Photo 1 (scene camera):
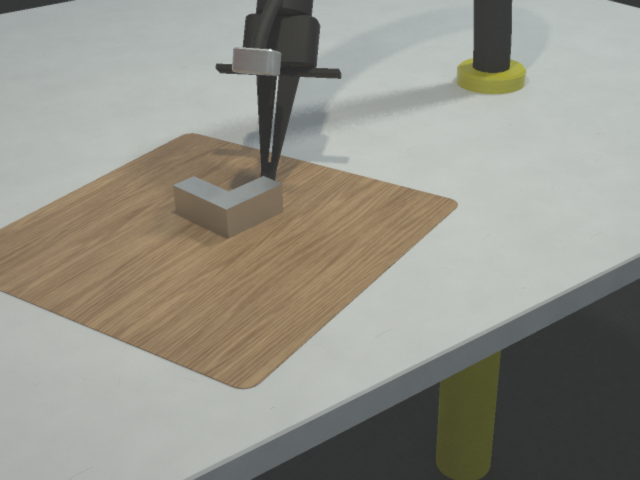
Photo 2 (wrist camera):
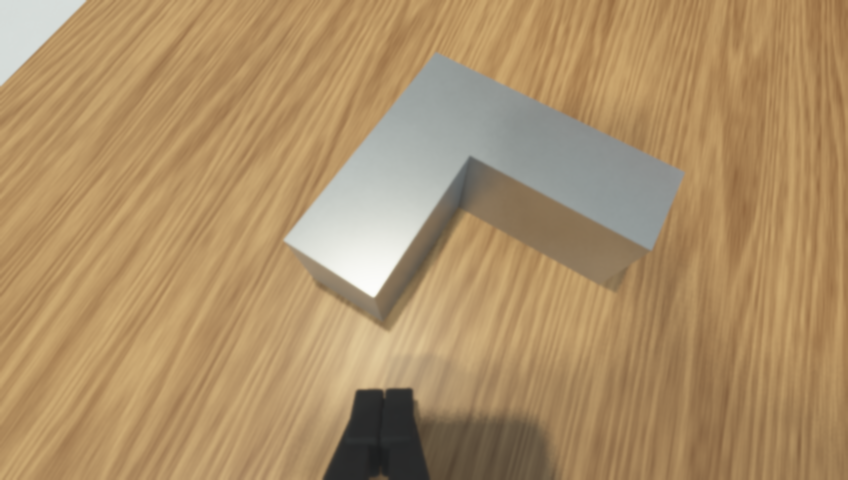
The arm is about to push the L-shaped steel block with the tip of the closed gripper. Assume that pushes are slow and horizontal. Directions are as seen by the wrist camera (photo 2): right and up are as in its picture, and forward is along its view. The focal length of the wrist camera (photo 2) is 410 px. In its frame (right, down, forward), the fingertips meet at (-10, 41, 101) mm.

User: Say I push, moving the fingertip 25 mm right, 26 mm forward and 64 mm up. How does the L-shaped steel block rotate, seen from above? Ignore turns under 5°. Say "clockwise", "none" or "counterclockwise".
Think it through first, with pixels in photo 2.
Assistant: The push goes from (384, 404) to (475, 165).
In photo 2, it goes mostly up.
The center of mass is at (471, 188).
The push's line passes through the center of mass.
Pushing up, through the center of mass, slides it with almost no turn.
Answer: none
